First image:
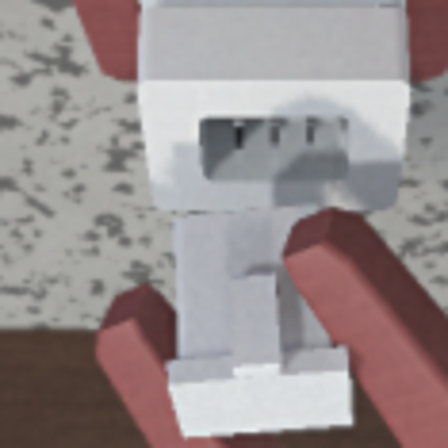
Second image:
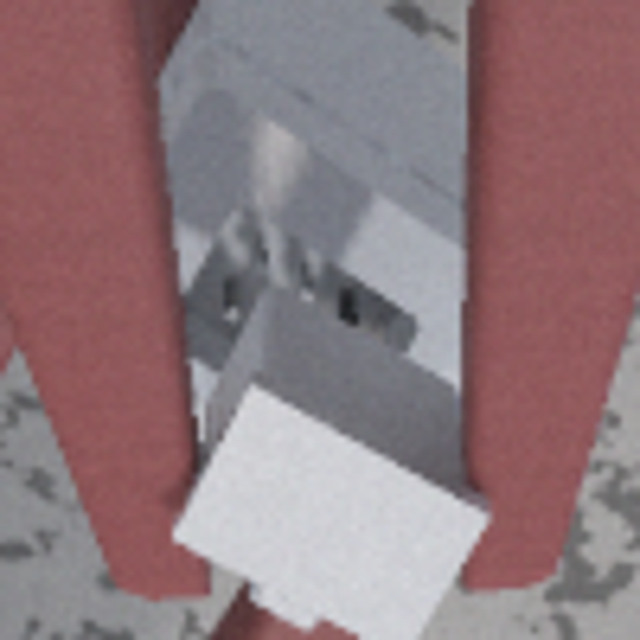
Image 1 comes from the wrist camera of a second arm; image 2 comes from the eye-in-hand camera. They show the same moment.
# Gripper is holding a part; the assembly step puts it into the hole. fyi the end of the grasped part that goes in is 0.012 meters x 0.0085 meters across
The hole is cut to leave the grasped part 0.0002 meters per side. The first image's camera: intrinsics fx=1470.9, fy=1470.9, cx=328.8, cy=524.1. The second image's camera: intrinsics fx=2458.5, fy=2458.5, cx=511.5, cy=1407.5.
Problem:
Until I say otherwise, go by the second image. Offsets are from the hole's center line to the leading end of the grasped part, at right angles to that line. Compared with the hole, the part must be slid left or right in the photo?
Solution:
Left

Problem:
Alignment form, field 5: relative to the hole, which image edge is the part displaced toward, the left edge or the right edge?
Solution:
Right edge

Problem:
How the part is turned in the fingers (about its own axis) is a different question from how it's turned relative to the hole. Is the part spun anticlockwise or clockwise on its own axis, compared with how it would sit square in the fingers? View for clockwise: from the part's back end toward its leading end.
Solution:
clockwise
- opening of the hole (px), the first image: (275, 150)
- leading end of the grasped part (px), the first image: (253, 237)
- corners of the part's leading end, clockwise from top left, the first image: (172, 213), (324, 200), (328, 260), (186, 271)
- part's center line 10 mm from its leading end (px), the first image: (259, 345)
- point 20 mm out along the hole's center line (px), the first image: (277, 365)
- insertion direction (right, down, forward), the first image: [-0.02, -0.93, 0.37]
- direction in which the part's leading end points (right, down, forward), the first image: [-0.07, -0.92, 0.38]
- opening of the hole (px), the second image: (292, 330)
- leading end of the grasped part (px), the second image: (332, 401)
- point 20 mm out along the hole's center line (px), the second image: (307, 489)
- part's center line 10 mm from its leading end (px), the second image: (331, 481)
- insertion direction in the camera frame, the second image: [-0.10, -0.71, 0.70]
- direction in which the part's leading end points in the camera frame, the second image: [-0.05, -0.71, 0.70]
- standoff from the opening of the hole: 8.1 mm
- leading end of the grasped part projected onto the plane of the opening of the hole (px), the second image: (325, 340)
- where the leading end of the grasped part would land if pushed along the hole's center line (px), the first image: (252, 153)

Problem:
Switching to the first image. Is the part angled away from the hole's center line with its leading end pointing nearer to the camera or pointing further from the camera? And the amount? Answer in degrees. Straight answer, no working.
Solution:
further, 1°
